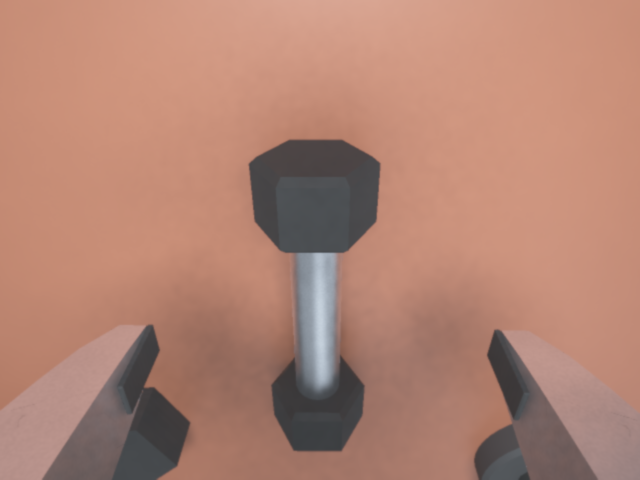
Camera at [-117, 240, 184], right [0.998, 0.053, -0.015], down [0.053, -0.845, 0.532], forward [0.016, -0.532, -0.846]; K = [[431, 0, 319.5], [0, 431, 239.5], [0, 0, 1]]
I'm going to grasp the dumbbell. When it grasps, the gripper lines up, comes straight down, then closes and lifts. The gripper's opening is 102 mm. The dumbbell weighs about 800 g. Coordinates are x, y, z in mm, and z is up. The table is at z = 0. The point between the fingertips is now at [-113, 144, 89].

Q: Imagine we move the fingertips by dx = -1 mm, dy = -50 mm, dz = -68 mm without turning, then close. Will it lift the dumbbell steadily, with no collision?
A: Yes

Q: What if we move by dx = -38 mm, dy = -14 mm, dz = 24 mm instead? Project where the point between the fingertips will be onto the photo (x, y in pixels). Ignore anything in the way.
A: [179, 434]

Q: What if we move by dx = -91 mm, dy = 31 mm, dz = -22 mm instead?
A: [34, 201]

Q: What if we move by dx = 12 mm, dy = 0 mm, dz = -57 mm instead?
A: [352, 242]
